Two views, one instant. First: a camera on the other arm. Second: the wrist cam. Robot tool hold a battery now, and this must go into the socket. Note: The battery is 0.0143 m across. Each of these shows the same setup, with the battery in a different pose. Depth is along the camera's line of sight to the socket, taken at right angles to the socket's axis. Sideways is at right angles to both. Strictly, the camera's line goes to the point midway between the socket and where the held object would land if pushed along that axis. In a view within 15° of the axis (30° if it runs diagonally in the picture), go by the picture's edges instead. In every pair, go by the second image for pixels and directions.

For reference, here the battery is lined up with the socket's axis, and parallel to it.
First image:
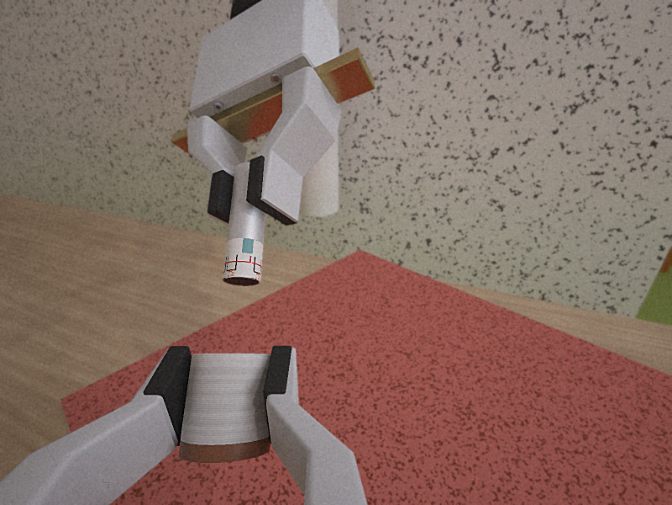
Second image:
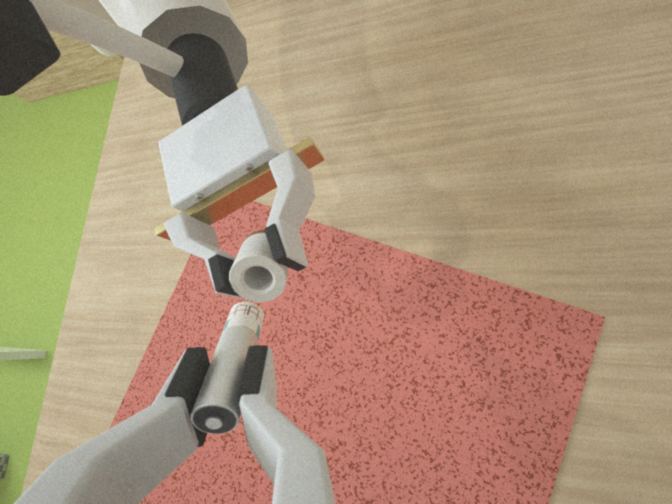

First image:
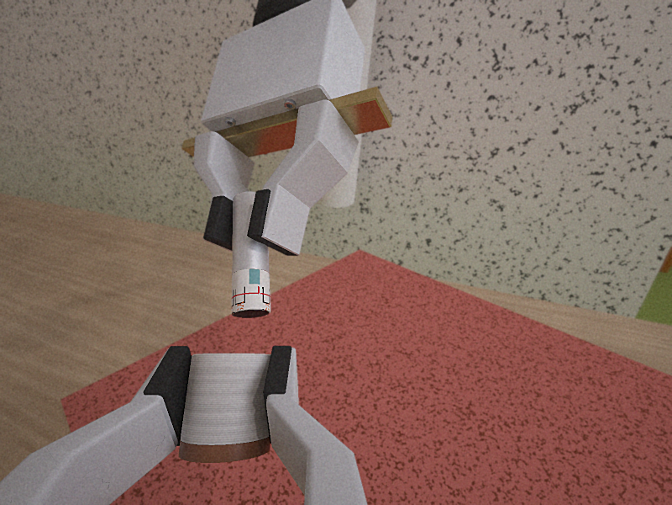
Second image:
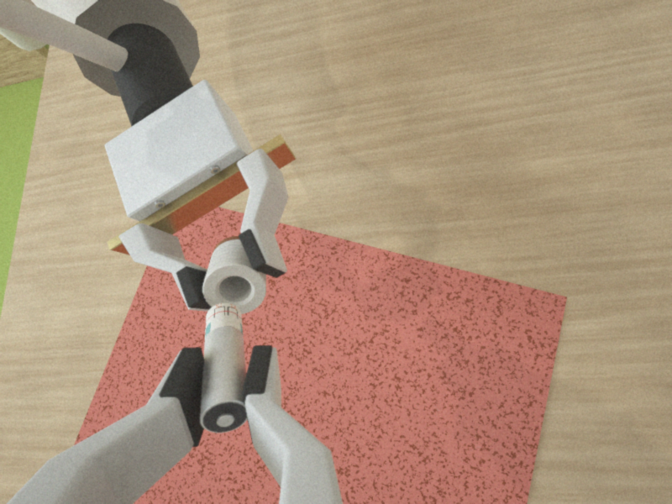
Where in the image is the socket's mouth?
(235, 291)
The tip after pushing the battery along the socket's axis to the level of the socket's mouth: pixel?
(227, 296)
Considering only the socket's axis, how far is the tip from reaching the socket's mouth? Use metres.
0.0147 m

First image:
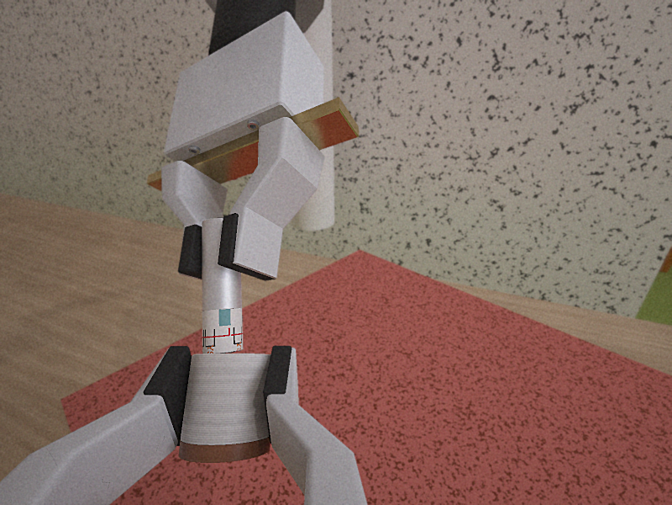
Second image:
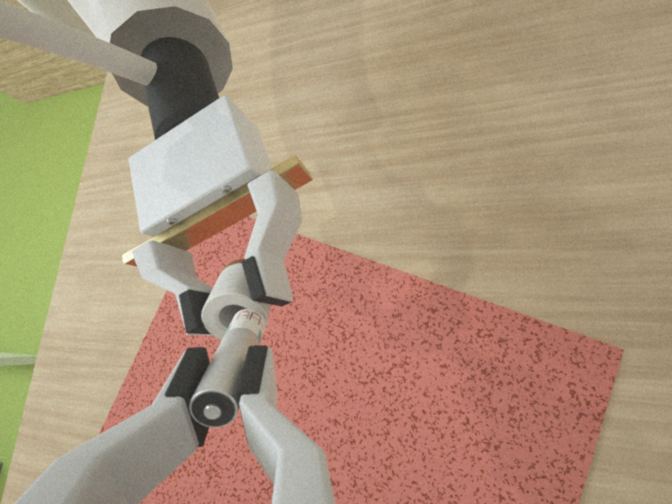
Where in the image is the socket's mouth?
(234, 320)
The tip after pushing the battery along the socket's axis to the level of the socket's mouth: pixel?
(250, 320)
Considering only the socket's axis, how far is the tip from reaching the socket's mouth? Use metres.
0.0013 m

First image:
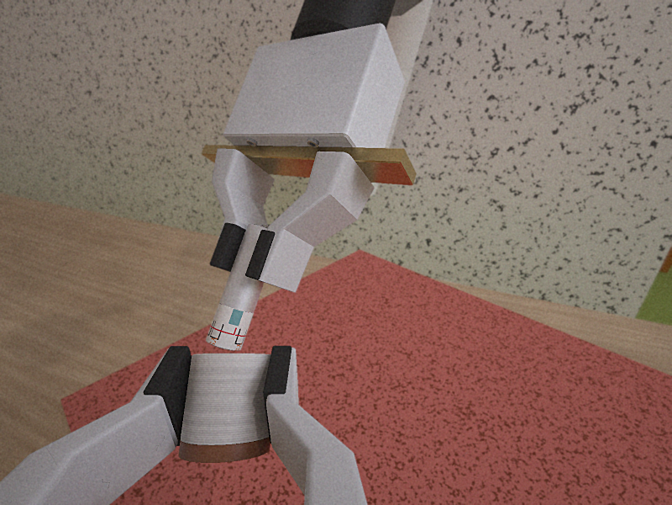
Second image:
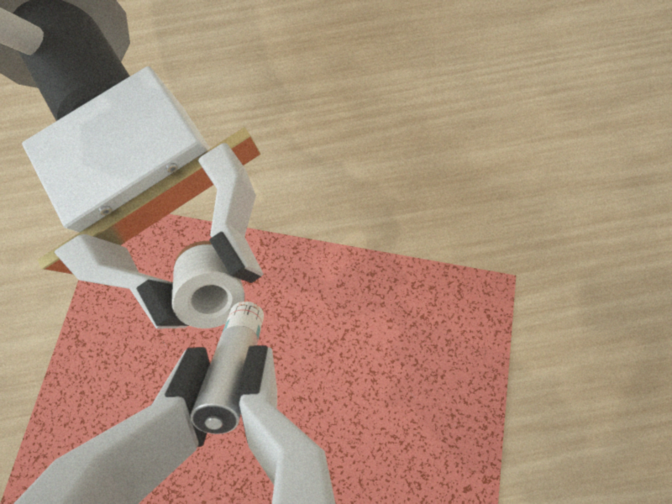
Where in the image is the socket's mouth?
(210, 301)
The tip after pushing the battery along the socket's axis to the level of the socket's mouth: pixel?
(245, 308)
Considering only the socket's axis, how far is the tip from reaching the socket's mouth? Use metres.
0.0043 m

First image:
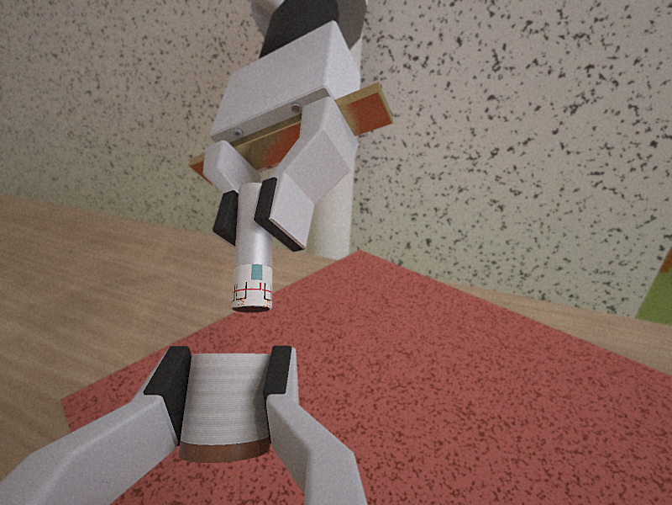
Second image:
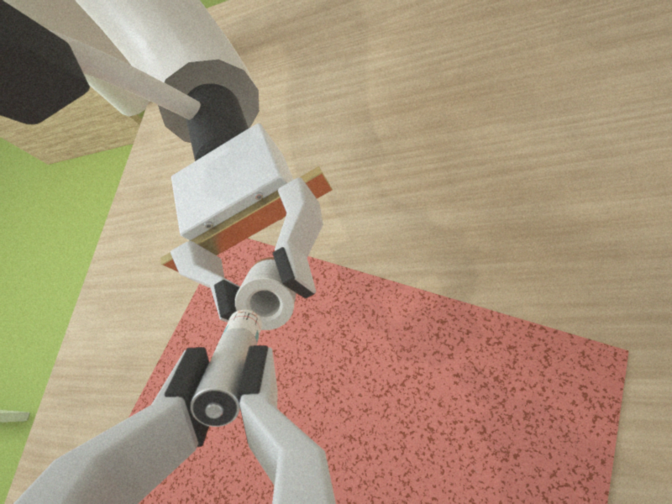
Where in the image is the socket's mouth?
(264, 305)
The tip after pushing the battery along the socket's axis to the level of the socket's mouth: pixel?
(252, 306)
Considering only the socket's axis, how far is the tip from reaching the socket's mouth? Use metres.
0.0159 m

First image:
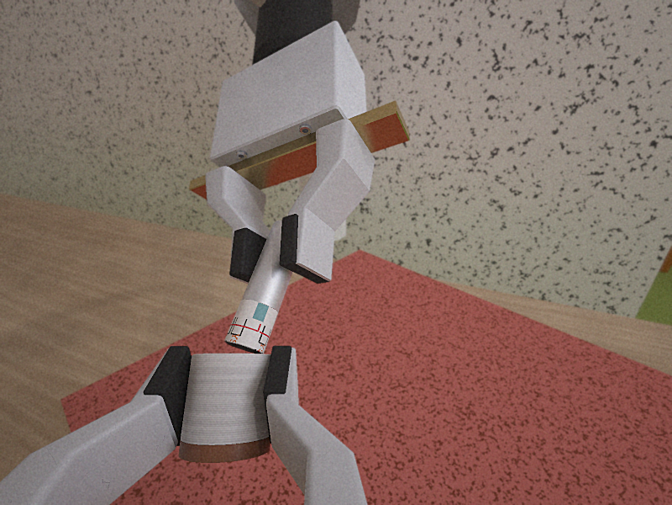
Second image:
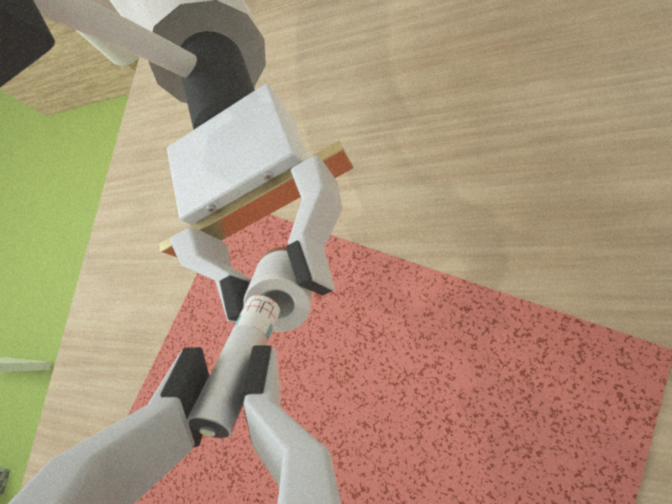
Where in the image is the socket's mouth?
(277, 306)
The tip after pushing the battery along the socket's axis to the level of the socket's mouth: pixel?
(264, 303)
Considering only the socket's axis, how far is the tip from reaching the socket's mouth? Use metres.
0.0020 m
